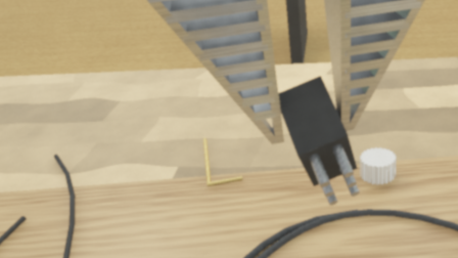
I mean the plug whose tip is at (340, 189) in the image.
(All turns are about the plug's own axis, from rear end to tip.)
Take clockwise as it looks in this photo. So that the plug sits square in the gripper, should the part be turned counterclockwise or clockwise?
Clockwise
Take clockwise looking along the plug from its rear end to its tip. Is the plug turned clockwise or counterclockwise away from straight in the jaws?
Clockwise
